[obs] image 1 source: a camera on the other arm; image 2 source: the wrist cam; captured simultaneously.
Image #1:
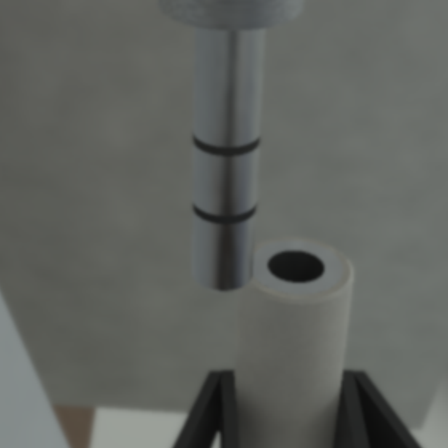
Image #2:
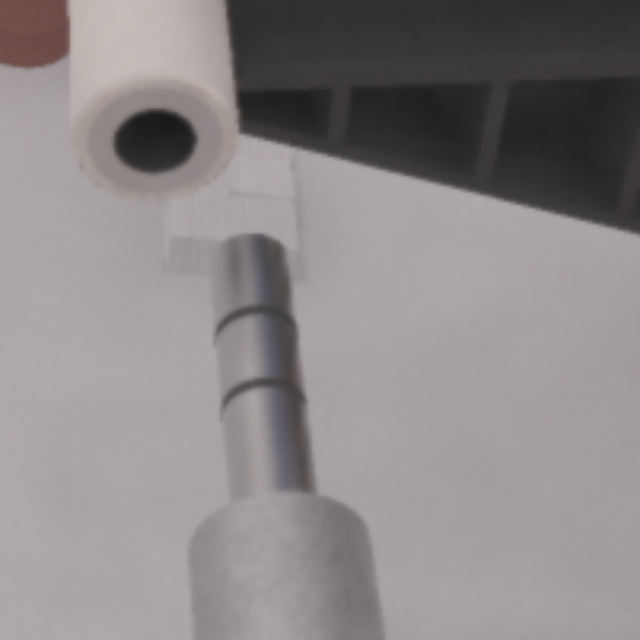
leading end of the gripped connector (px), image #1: (222, 280)
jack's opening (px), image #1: (296, 266)
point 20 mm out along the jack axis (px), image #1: (308, 106)
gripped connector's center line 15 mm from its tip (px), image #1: (226, 154)
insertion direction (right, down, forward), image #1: [0.00, 0.84, 0.54]
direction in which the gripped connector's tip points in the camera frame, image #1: [0.00, 0.84, 0.54]
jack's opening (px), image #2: (154, 141)
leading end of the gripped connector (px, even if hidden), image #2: (247, 254)
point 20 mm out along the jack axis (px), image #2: (166, 323)
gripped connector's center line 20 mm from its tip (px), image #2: (267, 441)
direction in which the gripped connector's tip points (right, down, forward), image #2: [0.01, -0.74, 0.67]
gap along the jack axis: 3.6 mm
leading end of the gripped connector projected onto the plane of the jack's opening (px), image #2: (244, 224)
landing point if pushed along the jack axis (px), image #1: (221, 307)

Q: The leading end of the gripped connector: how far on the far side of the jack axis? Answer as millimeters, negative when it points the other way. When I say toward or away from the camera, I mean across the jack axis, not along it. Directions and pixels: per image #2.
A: 9.5

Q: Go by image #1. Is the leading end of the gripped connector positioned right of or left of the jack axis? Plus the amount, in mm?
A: 7.9 mm left

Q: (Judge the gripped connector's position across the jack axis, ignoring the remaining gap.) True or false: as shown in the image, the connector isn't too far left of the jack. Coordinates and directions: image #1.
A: False
